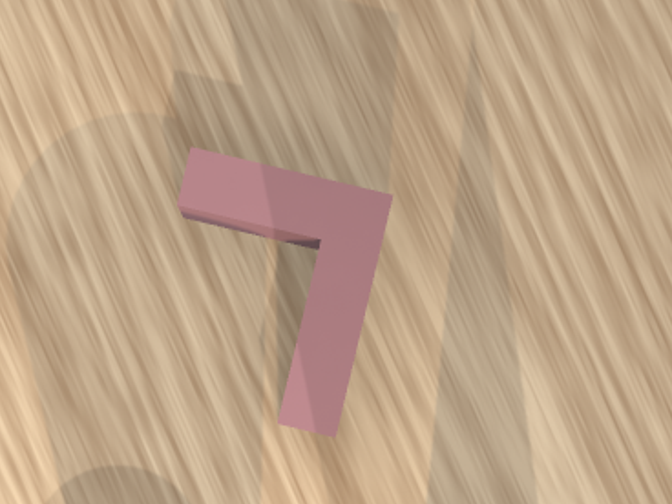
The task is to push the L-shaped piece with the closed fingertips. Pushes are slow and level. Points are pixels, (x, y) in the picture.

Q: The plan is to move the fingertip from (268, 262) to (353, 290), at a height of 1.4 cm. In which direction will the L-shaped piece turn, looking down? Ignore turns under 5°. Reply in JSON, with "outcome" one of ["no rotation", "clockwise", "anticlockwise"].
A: {"outcome": "no rotation"}
